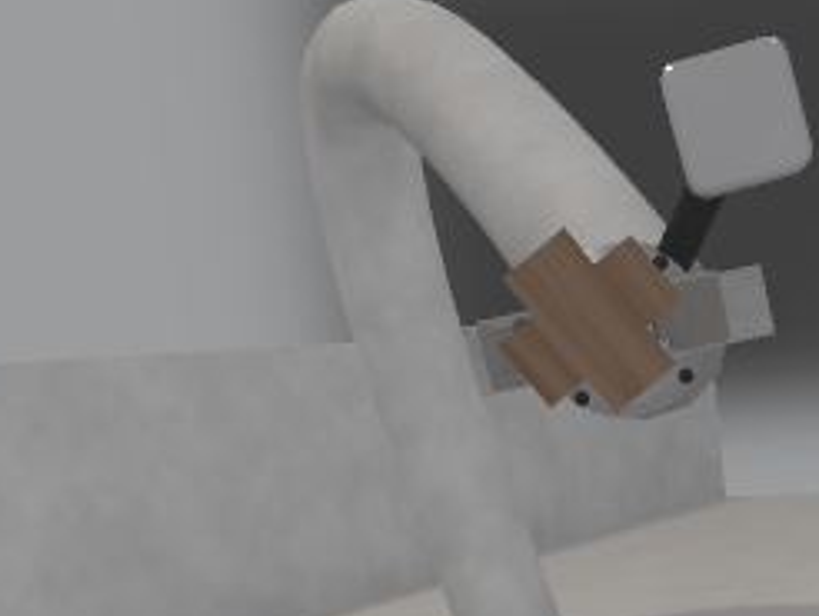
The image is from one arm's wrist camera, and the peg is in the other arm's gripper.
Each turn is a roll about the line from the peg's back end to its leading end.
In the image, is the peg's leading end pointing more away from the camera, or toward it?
toward
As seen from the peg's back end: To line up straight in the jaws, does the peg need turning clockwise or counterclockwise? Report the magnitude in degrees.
27° counterclockwise
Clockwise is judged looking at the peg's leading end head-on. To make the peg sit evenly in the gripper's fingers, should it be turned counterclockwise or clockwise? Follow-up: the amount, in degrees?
27° clockwise
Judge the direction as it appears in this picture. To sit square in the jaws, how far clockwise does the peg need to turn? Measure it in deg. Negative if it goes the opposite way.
+27
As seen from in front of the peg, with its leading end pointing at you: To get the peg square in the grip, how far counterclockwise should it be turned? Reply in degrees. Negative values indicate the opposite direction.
-27
